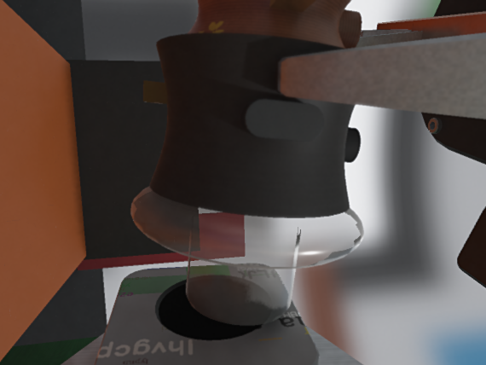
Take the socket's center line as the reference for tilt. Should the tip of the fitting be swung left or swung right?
It should be swung right.
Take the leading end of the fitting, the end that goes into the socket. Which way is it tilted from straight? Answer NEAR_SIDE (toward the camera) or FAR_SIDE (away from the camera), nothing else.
NEAR_SIDE
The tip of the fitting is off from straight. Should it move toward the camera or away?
away
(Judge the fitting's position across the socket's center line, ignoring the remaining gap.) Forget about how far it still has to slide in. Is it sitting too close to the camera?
Yes
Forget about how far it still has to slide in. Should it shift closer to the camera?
No
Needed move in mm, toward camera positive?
-1.3 mm
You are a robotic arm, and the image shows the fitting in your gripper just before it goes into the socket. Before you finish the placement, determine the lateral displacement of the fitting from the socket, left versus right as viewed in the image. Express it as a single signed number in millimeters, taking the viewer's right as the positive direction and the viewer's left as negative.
+6.5 mm
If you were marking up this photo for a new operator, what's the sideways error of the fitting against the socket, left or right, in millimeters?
Right, 6.5 mm
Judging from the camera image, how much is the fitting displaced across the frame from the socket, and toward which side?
6.5 mm toward the right
